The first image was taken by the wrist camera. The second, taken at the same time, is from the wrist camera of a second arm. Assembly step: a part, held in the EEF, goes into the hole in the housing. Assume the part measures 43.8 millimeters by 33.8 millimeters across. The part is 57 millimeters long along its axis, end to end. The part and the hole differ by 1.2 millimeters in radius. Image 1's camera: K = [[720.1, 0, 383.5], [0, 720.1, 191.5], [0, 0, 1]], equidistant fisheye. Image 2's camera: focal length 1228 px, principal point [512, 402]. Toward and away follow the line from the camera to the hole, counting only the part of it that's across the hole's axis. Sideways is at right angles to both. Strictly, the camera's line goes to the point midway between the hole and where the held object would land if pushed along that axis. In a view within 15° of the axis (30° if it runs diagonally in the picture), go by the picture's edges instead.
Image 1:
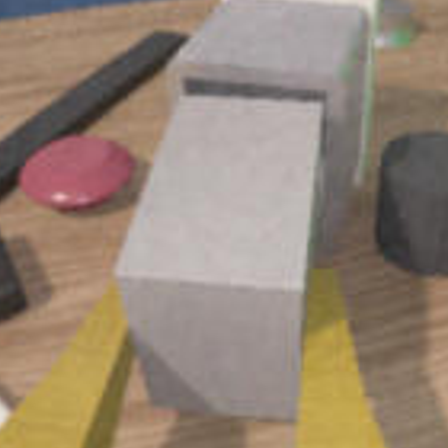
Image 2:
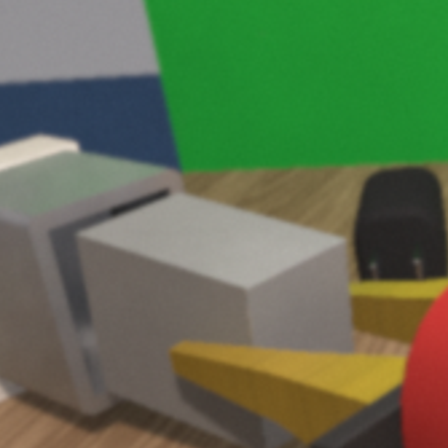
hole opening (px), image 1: [254, 165]
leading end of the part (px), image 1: [252, 171]
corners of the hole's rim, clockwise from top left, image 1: [182, 77], [327, 91], [321, 244], [194, 227]
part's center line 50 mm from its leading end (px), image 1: [221, 327]
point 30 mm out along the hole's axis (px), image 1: [222, 235]
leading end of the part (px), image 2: [142, 290]
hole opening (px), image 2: [131, 291]
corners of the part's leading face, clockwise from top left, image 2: [74, 233], [179, 192], [200, 340], [105, 389]
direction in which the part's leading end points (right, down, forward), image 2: [-0.83, -0.28, 0.48]
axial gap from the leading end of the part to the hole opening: 4.3 mm
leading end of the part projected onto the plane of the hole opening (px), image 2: [132, 287]
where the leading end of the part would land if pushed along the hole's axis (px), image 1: [256, 162]
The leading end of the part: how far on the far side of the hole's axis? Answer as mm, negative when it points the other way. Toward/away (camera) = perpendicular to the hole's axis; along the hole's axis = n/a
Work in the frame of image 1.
-1.1
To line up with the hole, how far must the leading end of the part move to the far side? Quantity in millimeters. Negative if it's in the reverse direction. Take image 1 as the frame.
1.1
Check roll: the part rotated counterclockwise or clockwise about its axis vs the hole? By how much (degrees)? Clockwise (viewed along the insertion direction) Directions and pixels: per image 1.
clockwise, 0.9°
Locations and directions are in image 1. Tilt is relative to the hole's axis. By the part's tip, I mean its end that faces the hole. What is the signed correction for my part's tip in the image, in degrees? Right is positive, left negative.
8.1°
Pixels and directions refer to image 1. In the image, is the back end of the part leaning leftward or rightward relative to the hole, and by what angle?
Rightward, 8.1°
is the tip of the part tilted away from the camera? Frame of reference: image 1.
no
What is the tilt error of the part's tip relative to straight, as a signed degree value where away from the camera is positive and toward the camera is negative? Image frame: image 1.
-3.5°
